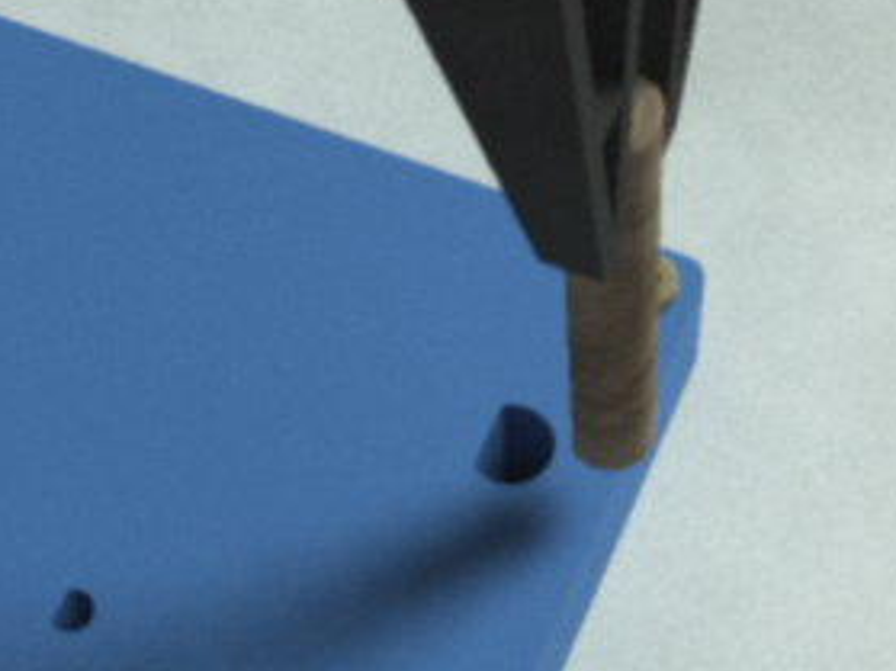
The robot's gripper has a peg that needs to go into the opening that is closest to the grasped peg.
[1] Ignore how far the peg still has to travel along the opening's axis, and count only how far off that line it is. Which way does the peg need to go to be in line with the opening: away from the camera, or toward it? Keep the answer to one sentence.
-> It needs to go away from the camera.

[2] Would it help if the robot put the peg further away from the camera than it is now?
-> Yes

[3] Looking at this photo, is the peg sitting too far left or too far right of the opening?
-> It's sitting too far right.

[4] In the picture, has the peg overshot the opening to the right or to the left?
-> It has overshot to the right.

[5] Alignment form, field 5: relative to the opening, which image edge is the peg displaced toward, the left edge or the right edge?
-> Right edge
